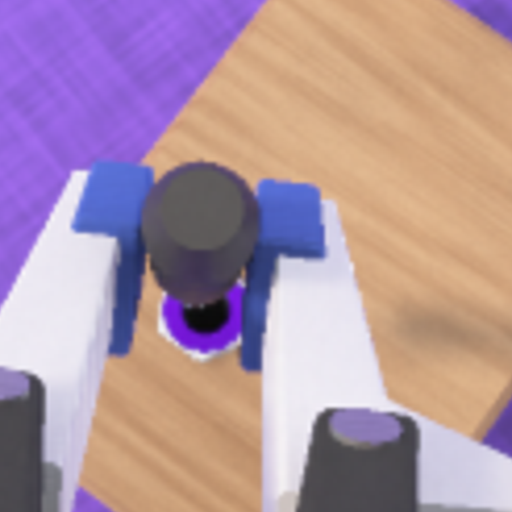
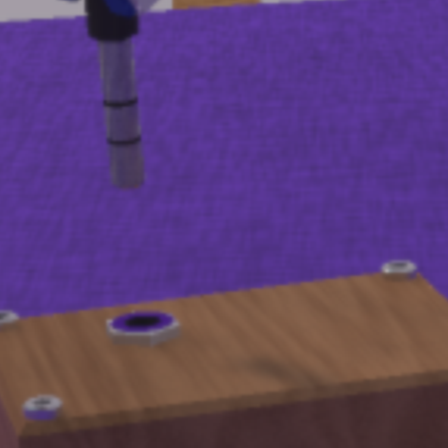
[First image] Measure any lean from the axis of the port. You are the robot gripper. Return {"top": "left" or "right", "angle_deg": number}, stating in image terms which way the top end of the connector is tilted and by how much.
{"top": "right", "angle_deg": 4.1}
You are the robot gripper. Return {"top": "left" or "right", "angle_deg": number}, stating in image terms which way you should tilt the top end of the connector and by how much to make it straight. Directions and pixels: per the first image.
{"top": "left", "angle_deg": 4.1}
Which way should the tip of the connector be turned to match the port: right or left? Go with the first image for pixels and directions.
Right
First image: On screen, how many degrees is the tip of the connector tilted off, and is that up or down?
4.3°, up
